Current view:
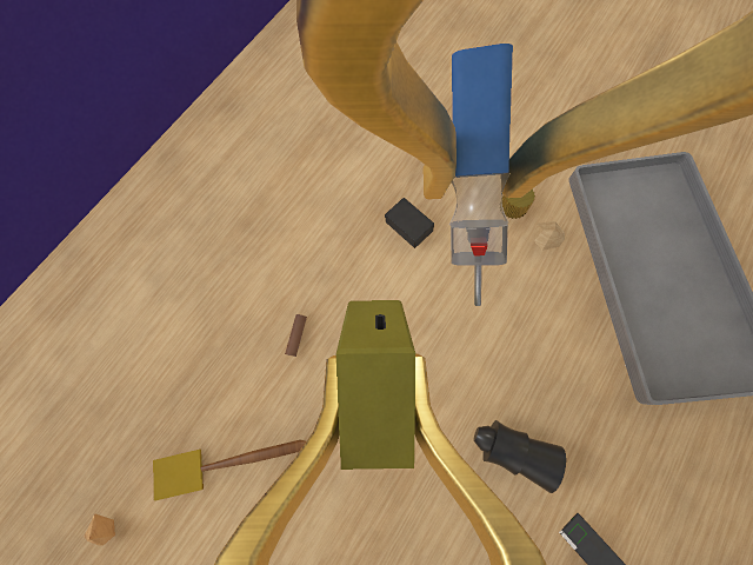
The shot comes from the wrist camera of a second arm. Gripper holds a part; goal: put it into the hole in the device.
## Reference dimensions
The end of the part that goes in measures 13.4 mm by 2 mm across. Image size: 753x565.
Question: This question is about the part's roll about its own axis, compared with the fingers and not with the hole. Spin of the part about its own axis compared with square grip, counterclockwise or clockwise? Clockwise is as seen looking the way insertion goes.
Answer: Clockwise
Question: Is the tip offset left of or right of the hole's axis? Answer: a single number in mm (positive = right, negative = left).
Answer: 30.8
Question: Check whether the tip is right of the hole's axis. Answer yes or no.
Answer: Yes
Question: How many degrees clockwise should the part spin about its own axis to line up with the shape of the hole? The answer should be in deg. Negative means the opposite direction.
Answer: -14.8
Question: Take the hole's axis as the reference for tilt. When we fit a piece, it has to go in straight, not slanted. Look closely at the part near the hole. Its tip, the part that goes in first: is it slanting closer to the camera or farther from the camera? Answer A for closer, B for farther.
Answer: B
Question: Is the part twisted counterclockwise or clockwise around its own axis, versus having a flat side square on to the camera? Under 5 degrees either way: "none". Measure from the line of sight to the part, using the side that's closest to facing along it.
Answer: none
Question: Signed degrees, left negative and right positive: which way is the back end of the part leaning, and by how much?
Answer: -2.3°
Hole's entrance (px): [380, 321]
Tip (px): [477, 299]
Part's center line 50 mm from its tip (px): [479, 130]
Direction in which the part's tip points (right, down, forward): [0.06, 0.97, 0.25]
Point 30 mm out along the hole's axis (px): [379, 229]
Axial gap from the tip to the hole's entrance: 7.7 mm
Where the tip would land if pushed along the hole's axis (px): [476, 322]
